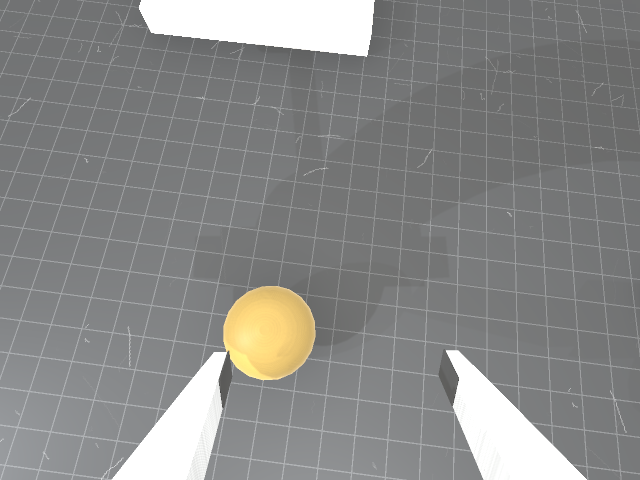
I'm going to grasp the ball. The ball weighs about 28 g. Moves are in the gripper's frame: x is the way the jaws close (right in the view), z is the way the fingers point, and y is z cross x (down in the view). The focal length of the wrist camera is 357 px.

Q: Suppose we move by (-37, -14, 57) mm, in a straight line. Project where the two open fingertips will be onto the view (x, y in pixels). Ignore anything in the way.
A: (178, 263) and (338, 263)

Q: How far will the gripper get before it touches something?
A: All the way

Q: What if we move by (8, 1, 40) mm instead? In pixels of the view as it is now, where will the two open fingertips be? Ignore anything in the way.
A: (264, 307) and (430, 306)

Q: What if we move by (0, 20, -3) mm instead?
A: (233, 407) and (436, 405)

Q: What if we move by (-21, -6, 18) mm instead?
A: (189, 322) and (380, 321)
